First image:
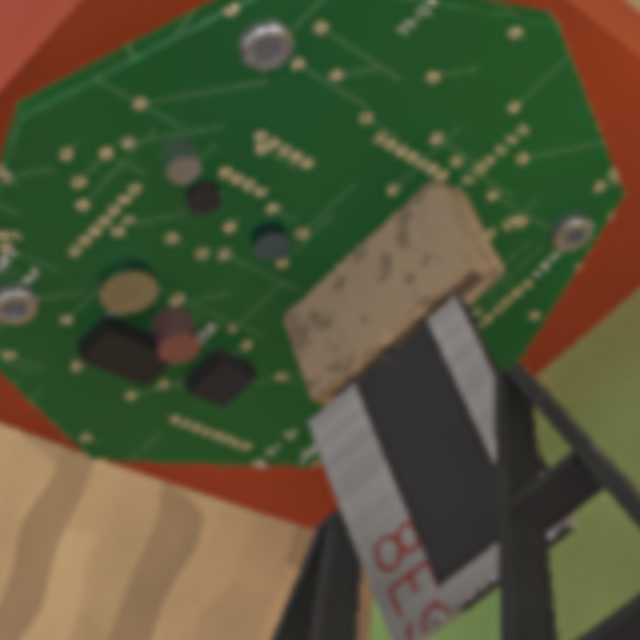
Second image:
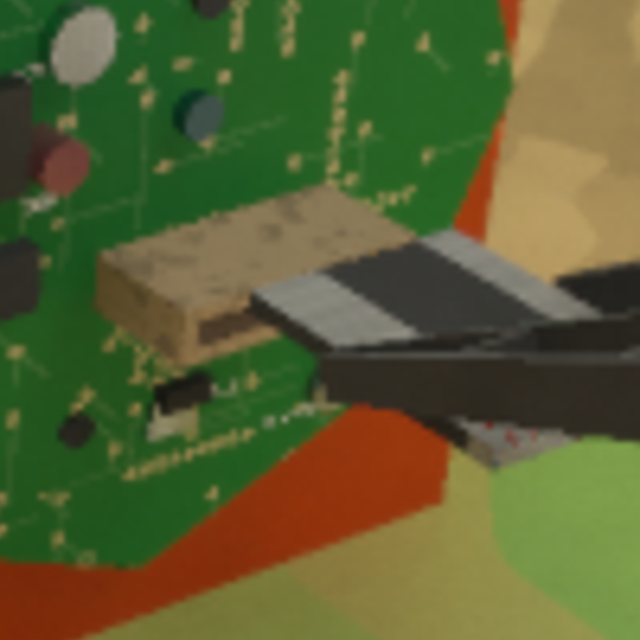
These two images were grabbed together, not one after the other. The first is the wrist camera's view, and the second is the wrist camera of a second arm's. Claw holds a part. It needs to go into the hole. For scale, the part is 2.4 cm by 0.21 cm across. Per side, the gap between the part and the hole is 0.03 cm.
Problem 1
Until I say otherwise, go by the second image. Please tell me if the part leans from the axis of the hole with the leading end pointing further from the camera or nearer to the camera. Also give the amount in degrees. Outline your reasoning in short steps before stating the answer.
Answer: If it were straight, the part would be seen about 50° from end-on
It's seen about 51° from end-on
Its back end leans 51 - 50 = 1° further from the camera, so its leading end points nearer to the camera
Answer: 1 degree nearer
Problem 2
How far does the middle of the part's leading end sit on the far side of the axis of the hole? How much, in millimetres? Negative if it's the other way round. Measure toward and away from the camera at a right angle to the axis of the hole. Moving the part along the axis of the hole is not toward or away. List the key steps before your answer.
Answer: The second image: leading end at (350, 268), hole at (301, 301)
The first image: leading end at (385, 362), hole at (406, 337)
Let g be the gap along the axis, d the offset away from the second image's camera, and s the offset downward in the second image
s ≈ -4.8 mm
In the second image it looks 2.1 mm out along the axis: 0.76 g + 0.65 d + 0.01 s = 2.1
In the first image it looks -3.4 mm across the axis (right is positive): 0.99 d - 0.14 s = -3.4
Solving: g = 6.3 mm, d = -4.1 mm
Answer: -4.1
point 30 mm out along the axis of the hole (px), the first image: (493, 538)
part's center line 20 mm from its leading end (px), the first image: (445, 500)
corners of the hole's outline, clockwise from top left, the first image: (330, 394), (472, 269), (486, 277), (345, 401)
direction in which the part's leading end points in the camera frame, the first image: [-0.36, -0.59, 0.72]
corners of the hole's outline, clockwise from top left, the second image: (198, 322), (403, 255), (399, 281), (196, 348)
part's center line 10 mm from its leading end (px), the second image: (424, 313)
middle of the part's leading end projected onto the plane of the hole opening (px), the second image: (305, 241)
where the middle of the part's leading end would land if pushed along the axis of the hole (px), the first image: (369, 322)
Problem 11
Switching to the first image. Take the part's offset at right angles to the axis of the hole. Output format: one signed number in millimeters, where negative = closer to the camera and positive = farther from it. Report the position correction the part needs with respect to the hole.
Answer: 5.3
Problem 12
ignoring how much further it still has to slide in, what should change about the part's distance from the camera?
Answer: make it farther
